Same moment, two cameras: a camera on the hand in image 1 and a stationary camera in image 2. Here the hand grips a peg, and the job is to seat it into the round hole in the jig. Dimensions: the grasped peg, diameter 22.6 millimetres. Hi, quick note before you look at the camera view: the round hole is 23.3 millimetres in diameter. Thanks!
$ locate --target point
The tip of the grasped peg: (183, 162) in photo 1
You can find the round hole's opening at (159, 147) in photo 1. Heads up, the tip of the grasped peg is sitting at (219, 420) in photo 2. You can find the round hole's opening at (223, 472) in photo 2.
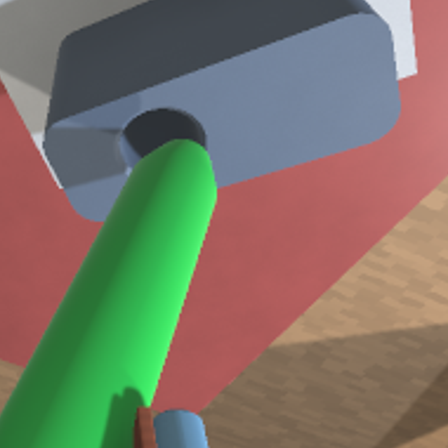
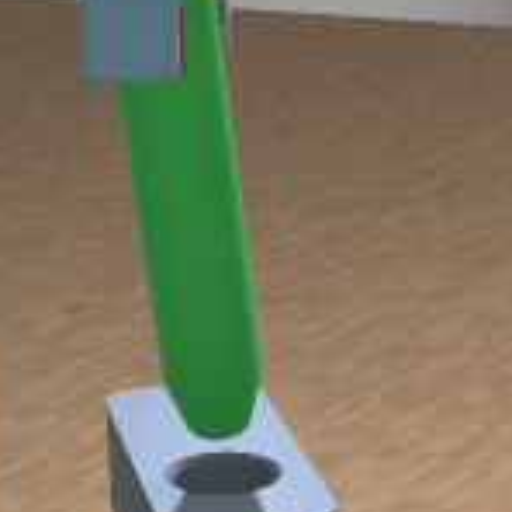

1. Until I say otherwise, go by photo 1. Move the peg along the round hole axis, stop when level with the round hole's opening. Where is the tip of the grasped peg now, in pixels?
(180, 142)
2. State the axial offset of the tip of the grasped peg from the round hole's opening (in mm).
10.5 mm
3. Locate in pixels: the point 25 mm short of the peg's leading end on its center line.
(161, 214)
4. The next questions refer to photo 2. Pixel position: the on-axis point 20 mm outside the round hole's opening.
(220, 389)
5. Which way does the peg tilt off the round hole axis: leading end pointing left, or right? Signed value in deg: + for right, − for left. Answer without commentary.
4.8
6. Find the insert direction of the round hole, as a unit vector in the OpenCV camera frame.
[0.08, 0.95, 0.30]
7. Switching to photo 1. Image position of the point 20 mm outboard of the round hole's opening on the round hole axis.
(164, 187)
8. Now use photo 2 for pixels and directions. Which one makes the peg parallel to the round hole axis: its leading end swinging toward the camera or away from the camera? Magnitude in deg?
Toward, 16.7°
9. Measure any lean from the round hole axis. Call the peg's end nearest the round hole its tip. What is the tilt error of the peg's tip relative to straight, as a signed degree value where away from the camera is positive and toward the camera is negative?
+16.7°
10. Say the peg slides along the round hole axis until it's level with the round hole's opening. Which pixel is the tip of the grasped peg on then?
(220, 463)
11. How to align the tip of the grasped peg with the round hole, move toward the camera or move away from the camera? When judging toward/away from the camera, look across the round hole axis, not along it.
Toward
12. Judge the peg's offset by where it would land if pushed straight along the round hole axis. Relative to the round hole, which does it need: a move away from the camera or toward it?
toward
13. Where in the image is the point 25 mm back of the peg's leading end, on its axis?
(206, 329)
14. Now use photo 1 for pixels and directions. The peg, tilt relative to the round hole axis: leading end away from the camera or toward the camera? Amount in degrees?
Away, 4.8°
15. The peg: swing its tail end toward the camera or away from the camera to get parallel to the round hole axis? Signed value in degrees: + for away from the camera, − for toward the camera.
4.8
